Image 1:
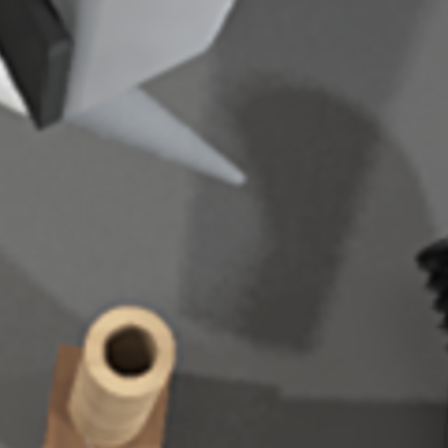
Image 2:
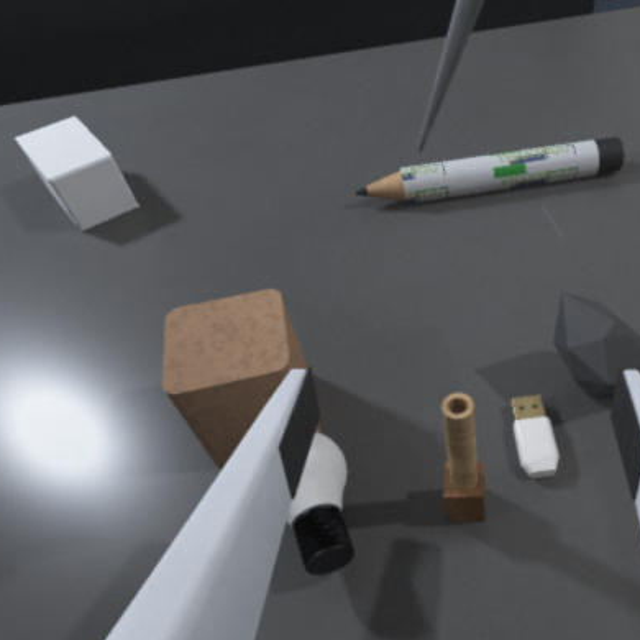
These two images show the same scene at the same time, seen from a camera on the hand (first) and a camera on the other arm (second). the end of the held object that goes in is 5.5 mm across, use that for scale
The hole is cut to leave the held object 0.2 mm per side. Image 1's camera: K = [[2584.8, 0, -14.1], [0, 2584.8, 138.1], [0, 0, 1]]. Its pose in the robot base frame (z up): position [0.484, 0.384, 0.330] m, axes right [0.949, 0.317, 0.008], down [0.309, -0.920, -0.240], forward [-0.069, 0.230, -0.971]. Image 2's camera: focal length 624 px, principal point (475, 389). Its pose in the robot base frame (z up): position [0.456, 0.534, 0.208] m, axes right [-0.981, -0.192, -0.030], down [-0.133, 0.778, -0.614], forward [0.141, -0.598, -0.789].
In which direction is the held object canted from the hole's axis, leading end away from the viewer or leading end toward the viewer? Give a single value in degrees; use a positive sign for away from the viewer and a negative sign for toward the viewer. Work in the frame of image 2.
-3
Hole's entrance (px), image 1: (129, 351)
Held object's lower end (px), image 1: (237, 178)
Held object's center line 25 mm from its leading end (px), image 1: (121, 111)
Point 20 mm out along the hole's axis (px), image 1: (142, 318)
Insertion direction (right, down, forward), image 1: [-0.01, 0.24, 0.97]
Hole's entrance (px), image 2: (457, 405)
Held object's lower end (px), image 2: (419, 150)
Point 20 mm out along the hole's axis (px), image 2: (453, 361)
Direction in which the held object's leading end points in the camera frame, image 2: [-0.36, 0.64, 0.68]
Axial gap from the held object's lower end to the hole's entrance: 81.4 mm
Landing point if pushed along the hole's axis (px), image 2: (447, 406)
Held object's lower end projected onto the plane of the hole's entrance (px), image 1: (158, 352)

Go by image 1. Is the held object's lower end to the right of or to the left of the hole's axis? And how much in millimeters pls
Right, 3.0 mm

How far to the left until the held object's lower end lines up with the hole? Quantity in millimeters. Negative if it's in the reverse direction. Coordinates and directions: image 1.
3.0
